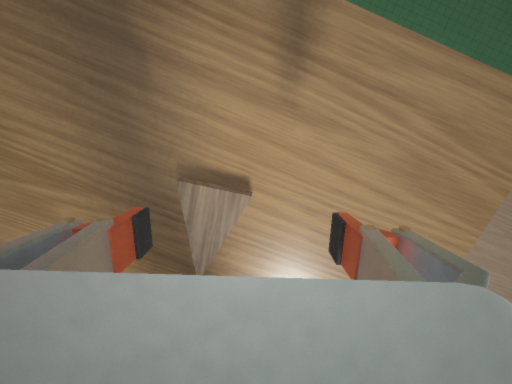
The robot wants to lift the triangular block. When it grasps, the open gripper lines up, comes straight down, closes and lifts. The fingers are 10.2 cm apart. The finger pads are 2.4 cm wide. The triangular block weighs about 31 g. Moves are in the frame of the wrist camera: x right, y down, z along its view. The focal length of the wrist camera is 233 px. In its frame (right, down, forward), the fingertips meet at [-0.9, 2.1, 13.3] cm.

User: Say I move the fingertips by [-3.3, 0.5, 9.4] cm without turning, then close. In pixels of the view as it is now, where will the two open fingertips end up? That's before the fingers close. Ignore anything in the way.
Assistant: [160, 218] and [265, 220]

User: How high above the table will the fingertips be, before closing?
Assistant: 0.4 cm

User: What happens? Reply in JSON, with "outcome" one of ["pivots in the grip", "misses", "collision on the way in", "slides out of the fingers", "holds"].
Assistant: {"outcome": "holds"}
